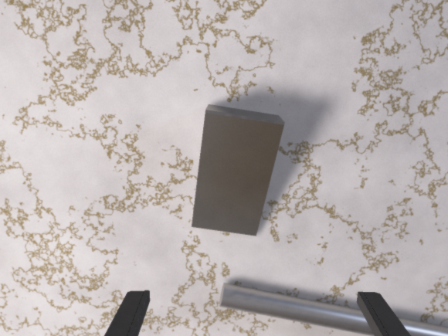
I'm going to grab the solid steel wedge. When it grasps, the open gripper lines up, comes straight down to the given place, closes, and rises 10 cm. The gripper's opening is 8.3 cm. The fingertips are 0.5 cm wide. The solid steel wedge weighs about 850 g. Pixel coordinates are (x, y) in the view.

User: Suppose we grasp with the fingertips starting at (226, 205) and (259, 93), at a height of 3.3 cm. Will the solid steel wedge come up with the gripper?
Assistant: No.
